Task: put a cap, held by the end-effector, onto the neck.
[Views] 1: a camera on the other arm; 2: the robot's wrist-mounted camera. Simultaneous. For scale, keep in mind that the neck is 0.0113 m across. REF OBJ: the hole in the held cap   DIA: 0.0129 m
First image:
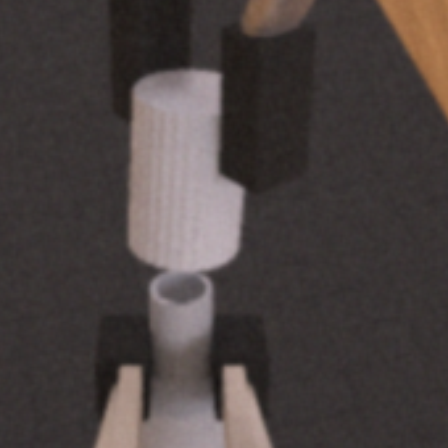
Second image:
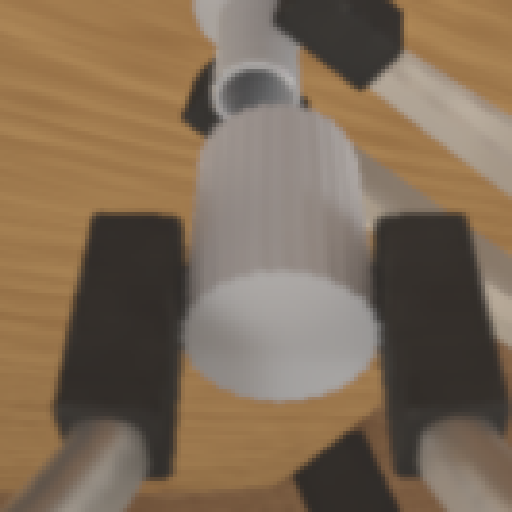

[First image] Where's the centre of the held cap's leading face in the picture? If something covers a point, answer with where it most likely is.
(183, 242)
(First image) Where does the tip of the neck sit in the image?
(181, 287)
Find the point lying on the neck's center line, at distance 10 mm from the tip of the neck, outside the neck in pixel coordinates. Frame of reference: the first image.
(180, 240)
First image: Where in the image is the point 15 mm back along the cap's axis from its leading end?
(188, 163)
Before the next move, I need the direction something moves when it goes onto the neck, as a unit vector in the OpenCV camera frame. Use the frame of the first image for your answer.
[0.03, 0.87, 0.50]
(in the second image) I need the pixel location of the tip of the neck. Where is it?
(256, 98)
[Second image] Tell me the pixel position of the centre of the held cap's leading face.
(278, 169)
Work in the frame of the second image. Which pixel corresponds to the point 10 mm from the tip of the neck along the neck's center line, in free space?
(254, 147)
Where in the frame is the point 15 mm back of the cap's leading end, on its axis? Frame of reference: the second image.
(279, 253)
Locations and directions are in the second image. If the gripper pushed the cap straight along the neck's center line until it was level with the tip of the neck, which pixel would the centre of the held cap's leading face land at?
(277, 109)
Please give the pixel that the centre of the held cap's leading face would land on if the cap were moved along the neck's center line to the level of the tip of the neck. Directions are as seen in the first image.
(183, 298)
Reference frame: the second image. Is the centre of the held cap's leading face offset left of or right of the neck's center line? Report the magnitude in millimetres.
2.8 mm right
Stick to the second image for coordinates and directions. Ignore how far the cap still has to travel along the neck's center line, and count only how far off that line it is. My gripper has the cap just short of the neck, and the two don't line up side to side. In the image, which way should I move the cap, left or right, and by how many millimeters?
Left, 2.8 mm
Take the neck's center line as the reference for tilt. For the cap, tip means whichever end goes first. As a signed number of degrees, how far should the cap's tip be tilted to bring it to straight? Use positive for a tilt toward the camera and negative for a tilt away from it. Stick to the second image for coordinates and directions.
+4°
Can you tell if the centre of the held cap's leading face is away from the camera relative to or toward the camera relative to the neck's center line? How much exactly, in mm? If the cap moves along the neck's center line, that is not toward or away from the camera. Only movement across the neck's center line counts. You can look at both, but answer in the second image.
1.7 mm away
